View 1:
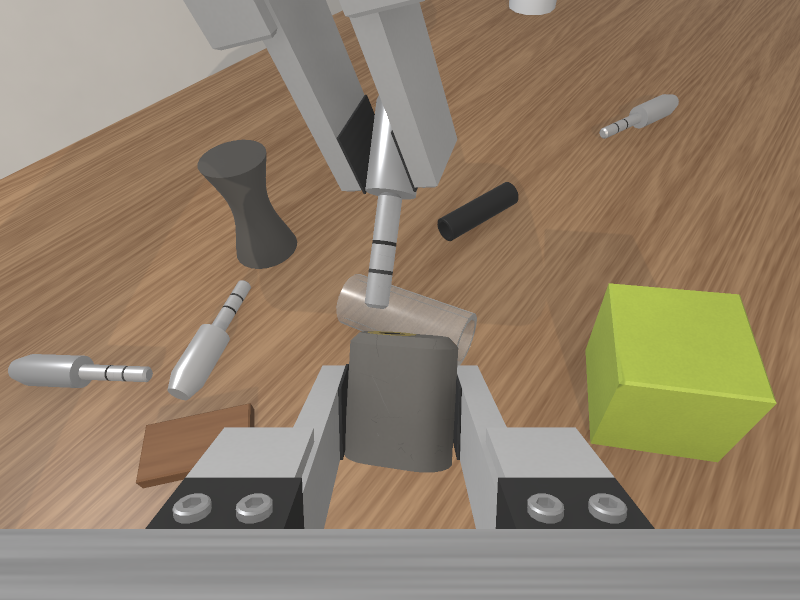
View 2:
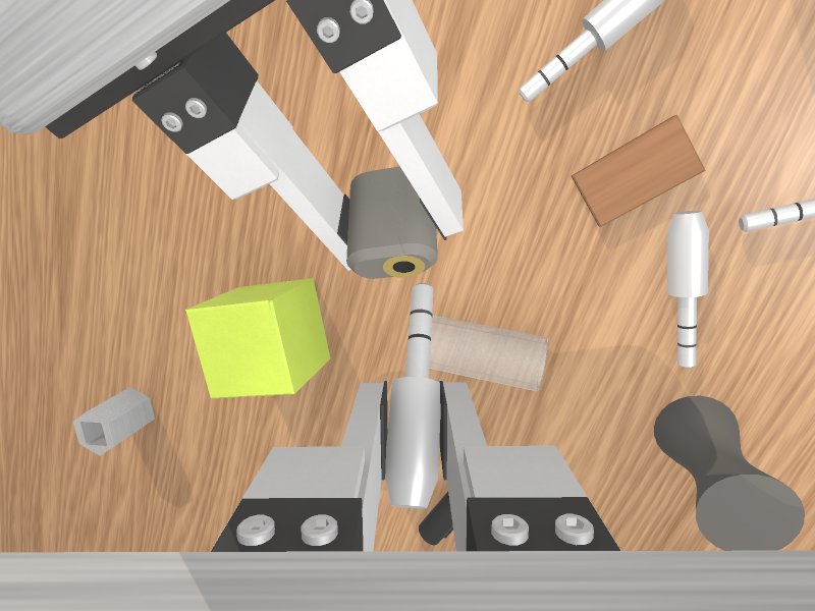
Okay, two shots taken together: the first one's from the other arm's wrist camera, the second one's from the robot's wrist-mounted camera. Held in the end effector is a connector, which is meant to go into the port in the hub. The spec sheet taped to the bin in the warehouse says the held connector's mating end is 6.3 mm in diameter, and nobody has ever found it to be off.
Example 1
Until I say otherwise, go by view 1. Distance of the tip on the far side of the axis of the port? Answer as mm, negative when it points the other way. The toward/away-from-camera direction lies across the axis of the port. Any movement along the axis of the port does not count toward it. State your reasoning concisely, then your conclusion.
View 1: tip at (376, 307), port at (391, 333)
View 2: tip at (422, 286), port at (403, 267)
Let g be the gap along the axis, d the offset away from view 1's camera, and s the offset to the right in view 1
s ≈ -4.5 mm
In view 1 it looks 6.5 mm out along the axis: 1.0 g + 0.07 d = 6.5
In view 2 it looks 5.5 mm across the axis (right is positive): 0.49 d - 0.87 s = 5.5
Solving: g = 6.3 mm, d = 3.2 mm
=> 3.2
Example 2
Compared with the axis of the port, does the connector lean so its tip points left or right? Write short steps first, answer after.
Tip at (376, 307)
30 mm back along its center line: (390, 194)
If it were straight, that would be at (382, 194)
The difference has a component of 8.2 px right
At about 3.81 px/mm, that's 8.2 / 3.81 = 2.2 mm
Its back end leans asin(2.2 / 30) = 4° that way, so its tip points left
=> Left
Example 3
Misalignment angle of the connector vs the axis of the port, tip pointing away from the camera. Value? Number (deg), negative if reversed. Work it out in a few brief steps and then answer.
If it were straight, the connector would be seen about 89° from end-on
It's seen about 87° from end-on
Its back end leans 89 - 87 = 2° closer to the camera, so its tip points farther from the camera
=> 2
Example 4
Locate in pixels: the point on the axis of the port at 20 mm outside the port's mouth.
(396, 255)
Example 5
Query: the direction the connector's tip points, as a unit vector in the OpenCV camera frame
[-0.13, 0.99, 0.04]
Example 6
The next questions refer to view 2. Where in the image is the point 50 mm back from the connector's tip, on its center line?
(411, 462)
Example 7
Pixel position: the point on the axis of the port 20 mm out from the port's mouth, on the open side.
(404, 328)
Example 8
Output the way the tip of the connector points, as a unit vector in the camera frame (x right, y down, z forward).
[0.07, -0.89, 0.44]
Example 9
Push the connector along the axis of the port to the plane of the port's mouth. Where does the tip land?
(422, 268)
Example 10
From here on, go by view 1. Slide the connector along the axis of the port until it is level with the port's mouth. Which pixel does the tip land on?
(374, 331)
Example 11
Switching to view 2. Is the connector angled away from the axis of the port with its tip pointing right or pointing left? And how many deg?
Right, 5 degrees
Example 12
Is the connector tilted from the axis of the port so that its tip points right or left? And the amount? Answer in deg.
Right, 5 degrees
